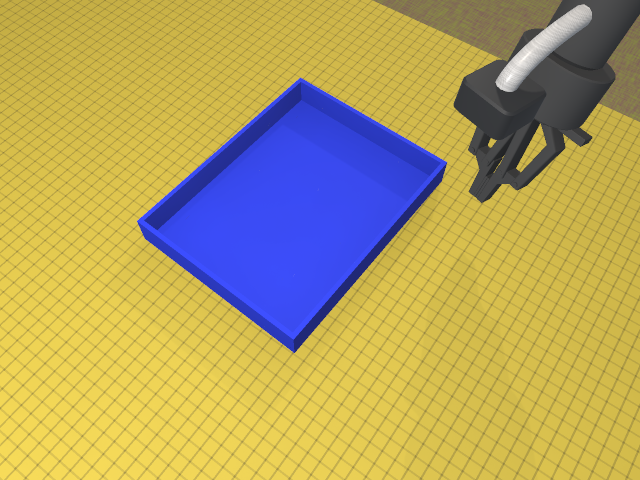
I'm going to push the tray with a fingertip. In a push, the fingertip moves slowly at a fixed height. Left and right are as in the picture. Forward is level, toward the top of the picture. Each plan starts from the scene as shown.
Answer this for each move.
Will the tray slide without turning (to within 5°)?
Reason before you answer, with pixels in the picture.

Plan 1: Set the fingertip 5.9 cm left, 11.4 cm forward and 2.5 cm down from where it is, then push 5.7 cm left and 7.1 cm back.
Center of mass: (297, 204)
Path: (395, 113) to (337, 172)
Looking along the push, its line passes 0.4 cm left of the center of mass.
That leaves almost no lever to turn it.
Answer: Yes.

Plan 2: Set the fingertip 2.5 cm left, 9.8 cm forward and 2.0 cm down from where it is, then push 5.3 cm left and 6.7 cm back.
Center of mass: (297, 204)
Path: (433, 122) to (381, 178)
Looking along the push, its line passes 4.2 cm left of the center of mass.
Pushing on the left turns it clockwise.
Answer: No.

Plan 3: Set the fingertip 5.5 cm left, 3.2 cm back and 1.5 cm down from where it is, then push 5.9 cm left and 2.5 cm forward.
Center of mass: (297, 204)
Path: (412, 237) to (340, 212)
The line of the push goes through the center of mass.
That leaves almost no lever to turn it.
Answer: Yes.

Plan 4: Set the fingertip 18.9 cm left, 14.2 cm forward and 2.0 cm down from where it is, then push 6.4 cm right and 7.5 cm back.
Center of mass: (297, 204)
Path: (260, 87) to (326, 147)
Looking along the push, its line passes 5.8 cm left of the center of mass.
Pushing on the left turns it clockwise.
Answer: No.

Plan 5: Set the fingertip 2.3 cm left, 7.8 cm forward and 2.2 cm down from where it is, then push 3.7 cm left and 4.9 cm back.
Center of mass: (297, 204)
Path: (436, 140) to (400, 182)
Looking along the push, its line passes 5.8 cm left of the center of mass.
Pushing on the left turns it clockwise.
Answer: No.

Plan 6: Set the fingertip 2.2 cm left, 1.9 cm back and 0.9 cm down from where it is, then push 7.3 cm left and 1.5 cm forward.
Center of mass: (297, 204)
Path: (453, 220) to (363, 204)
Looking along the push, its line passes 0.1 cm right of the center of mass.
That leaves almost no lever to turn it.
Answer: Yes.
